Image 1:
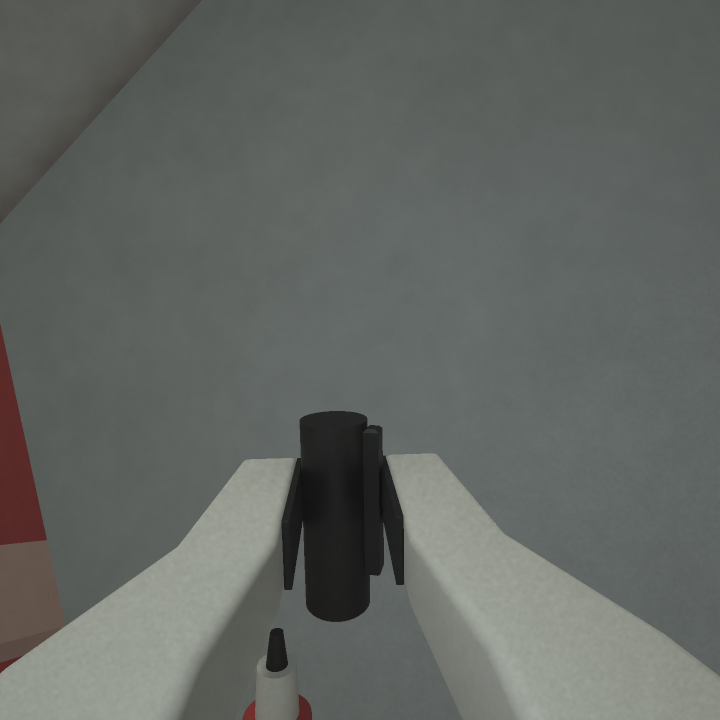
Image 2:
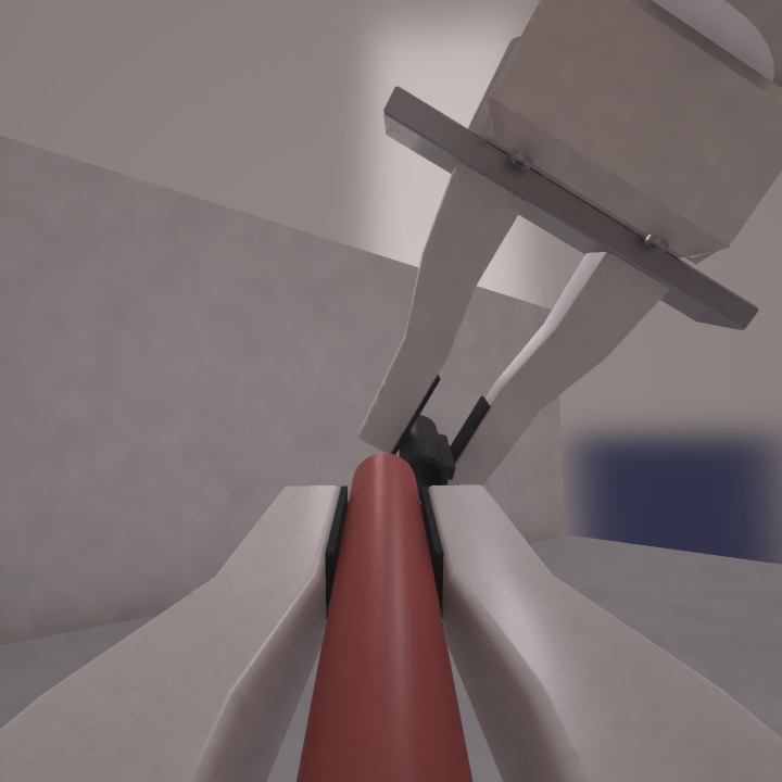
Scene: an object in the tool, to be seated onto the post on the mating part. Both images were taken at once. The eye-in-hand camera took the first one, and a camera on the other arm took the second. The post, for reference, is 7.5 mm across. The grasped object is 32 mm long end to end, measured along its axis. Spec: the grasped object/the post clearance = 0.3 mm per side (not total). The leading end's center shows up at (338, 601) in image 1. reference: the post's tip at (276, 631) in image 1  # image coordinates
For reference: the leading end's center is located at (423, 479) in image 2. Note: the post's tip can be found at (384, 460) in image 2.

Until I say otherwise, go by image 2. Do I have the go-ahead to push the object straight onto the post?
Not yet. Swing the object's tail end 2 degrees left and 5 degrees away from the camera, pivoting on its leading end. Move the object 8 mm left and 7 mm towards the camera. Then slide it straight on.
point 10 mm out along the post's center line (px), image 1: (276, 574)
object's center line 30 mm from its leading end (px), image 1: (333, 431)
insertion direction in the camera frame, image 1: [0.00, 1.00, 0.05]
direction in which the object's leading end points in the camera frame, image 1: [0.02, 0.99, 0.13]
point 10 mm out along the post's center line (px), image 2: (384, 448)
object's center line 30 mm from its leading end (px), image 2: (418, 435)
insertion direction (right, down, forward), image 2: [0.01, 0.15, -0.99]
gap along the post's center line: 5 mm
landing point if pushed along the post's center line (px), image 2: (425, 486)
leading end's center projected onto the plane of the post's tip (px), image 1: (338, 627)
